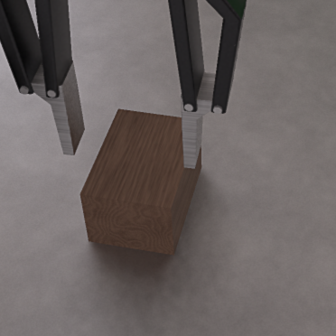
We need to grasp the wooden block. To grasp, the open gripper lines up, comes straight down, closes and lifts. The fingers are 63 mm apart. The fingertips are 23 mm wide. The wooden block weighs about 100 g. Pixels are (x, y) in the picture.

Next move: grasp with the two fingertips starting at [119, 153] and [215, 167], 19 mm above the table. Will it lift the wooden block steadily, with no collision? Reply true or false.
false
